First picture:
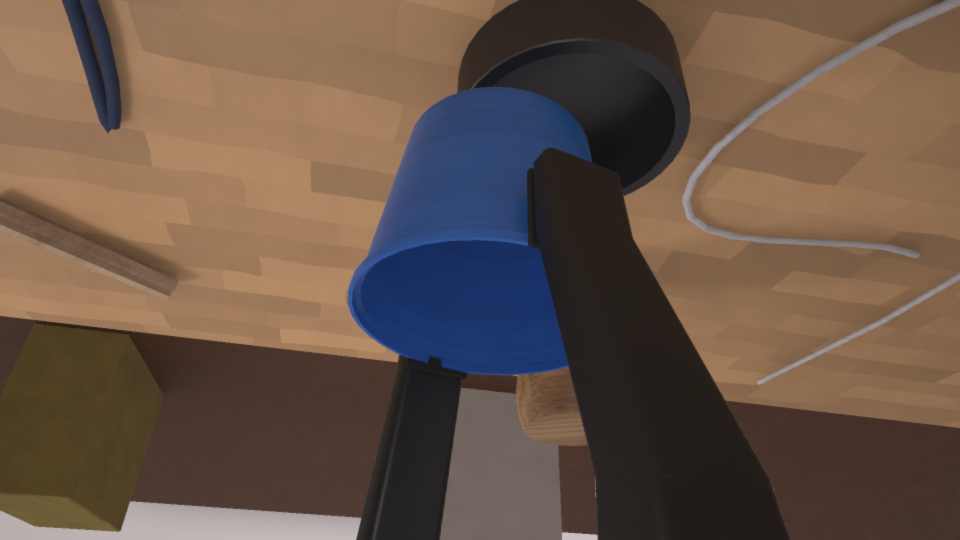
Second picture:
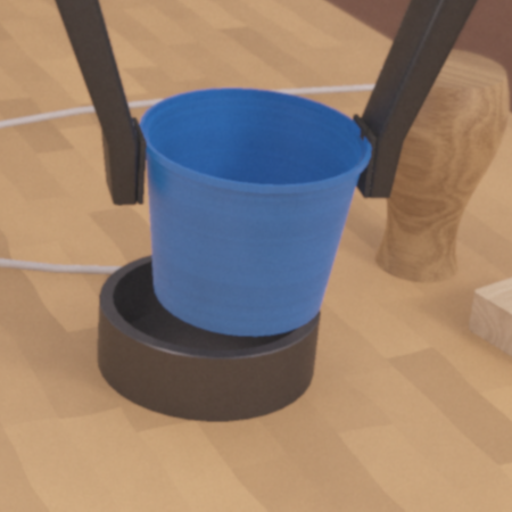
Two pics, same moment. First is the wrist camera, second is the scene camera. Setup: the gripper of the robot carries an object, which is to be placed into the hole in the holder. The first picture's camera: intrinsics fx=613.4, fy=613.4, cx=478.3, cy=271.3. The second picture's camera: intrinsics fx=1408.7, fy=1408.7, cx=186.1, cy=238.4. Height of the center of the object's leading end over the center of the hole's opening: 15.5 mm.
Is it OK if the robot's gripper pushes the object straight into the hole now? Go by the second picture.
Not yet. Swing the object's rear end 2.2 degrees farther from the camera, pivoting on its leading end. Shift the object 0.0081 m left and 0.0209 m farther from the camera. Then guide it straight in.
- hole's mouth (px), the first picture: (570, 137)
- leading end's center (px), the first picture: (498, 158)
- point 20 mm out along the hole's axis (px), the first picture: (573, 190)
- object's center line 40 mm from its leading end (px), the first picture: (489, 283)
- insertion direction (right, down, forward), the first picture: [0.03, -0.84, 0.53]
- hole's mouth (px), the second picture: (210, 299)
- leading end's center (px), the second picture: (238, 289)
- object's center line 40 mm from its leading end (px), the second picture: (251, 164)
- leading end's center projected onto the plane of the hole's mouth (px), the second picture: (234, 336)
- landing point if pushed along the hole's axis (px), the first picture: (498, 117)
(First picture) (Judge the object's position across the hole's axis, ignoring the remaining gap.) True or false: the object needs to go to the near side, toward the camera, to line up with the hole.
False
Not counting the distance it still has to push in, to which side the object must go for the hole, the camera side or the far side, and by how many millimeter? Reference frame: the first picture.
To the far side, 9.5 mm.
